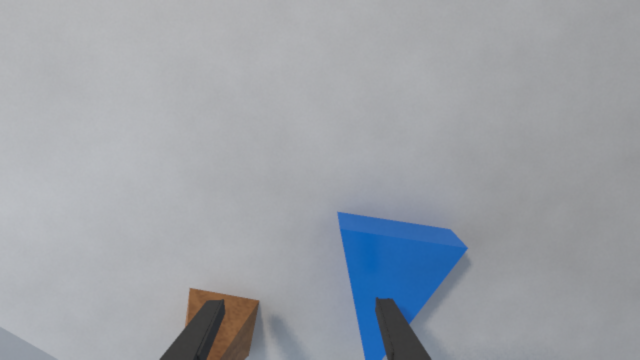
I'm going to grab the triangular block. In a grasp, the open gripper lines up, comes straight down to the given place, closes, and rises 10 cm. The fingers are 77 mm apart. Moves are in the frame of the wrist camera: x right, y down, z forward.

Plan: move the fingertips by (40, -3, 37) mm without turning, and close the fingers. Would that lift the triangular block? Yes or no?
Yes

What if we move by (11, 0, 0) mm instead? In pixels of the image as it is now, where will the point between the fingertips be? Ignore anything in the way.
(321, 304)

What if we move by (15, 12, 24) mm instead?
(328, 309)

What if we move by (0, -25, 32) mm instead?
(303, 244)

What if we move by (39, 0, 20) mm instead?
(370, 291)

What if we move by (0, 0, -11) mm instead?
(298, 313)

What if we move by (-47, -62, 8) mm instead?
(213, 184)
